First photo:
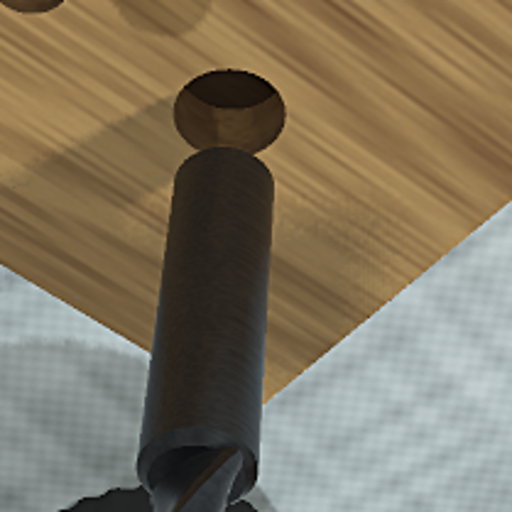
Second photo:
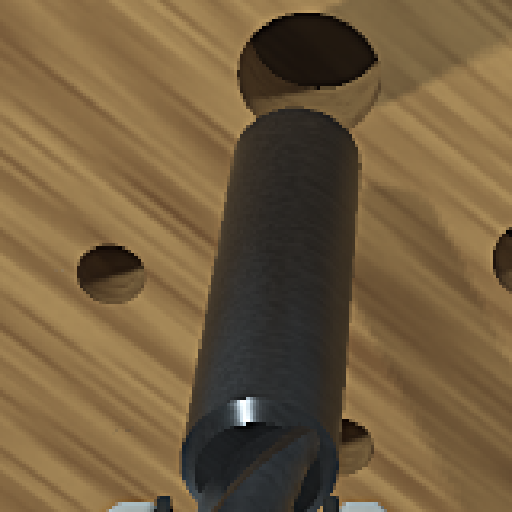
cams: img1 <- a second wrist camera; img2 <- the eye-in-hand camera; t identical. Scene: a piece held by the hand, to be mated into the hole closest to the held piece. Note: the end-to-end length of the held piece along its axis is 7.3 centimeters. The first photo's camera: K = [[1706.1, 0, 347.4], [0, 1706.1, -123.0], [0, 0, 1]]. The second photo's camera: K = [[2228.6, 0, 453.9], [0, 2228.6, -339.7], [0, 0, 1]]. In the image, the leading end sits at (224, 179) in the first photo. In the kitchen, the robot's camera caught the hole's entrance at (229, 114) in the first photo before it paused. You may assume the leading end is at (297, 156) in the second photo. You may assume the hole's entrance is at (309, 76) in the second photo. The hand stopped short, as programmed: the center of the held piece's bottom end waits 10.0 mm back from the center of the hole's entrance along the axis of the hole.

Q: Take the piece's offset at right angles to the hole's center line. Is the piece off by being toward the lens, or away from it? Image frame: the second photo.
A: Away from the lens, 1 mm.
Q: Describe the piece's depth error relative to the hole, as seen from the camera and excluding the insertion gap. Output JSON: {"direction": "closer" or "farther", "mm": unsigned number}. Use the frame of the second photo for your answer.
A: {"direction": "farther", "mm": 1}
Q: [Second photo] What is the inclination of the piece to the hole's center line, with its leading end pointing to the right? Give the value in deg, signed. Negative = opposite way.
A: -1
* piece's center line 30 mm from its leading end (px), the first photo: (199, 447)
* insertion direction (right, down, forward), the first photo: [-0.02, -0.51, 0.86]
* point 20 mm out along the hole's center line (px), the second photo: (283, 230)
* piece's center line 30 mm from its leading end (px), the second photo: (262, 440)
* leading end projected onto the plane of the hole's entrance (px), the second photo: (309, 84)
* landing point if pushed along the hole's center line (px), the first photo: (229, 109)
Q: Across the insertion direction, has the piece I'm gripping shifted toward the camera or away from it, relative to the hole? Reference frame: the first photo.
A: It has shifted toward the camera.
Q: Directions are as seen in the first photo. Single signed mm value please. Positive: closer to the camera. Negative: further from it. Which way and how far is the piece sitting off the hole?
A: 1
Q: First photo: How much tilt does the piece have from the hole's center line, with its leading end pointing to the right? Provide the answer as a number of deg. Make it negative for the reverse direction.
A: 1
